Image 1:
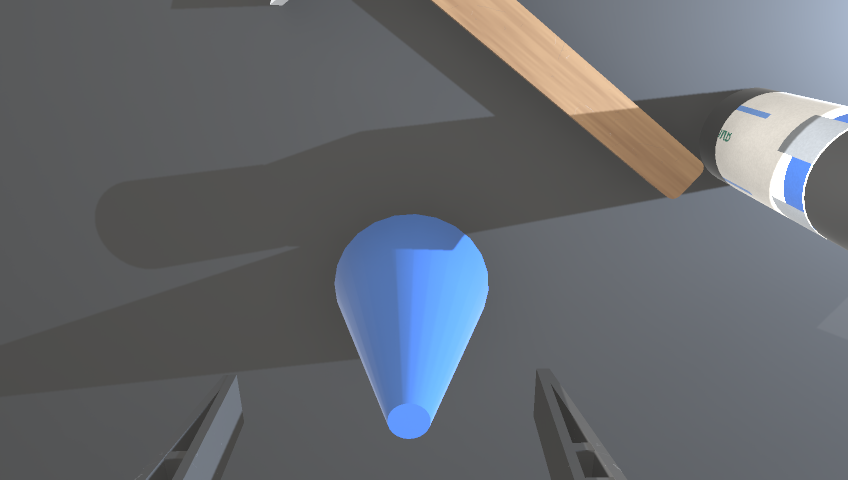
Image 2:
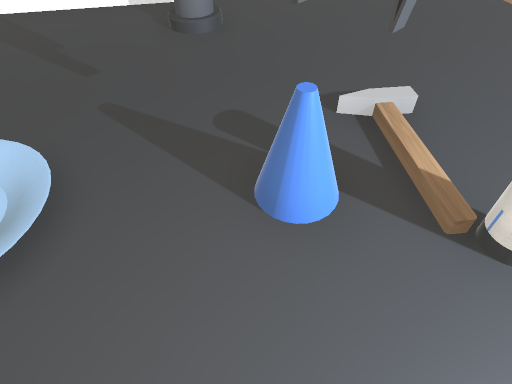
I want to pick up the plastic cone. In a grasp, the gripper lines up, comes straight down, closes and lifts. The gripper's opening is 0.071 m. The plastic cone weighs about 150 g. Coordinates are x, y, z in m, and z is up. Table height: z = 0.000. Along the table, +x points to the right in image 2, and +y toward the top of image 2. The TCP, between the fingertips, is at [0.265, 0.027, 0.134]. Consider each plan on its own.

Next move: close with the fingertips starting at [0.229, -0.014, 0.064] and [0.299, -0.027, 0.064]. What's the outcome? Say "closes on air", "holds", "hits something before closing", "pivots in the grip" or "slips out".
hits something before closing

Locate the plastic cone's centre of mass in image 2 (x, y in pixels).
[298, 165]

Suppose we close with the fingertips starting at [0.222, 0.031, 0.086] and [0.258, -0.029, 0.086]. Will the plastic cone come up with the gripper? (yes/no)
yes

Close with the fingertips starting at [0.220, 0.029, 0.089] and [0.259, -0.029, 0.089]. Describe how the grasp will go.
It's held firmly, and lifts cleanly.

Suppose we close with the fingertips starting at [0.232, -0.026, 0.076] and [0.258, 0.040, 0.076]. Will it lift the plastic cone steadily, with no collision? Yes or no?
Yes

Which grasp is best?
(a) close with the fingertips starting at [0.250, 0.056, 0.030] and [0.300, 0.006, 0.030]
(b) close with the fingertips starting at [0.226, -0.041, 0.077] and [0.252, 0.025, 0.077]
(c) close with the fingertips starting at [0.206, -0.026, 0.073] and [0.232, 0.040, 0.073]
(b)

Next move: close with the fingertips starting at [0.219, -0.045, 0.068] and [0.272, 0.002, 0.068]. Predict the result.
A finger catches its edge, and pushes it aside.

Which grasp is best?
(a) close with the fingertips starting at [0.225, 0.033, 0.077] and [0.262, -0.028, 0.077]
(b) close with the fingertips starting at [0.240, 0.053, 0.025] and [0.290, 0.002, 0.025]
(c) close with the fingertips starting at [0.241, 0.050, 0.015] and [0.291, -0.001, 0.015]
(a)
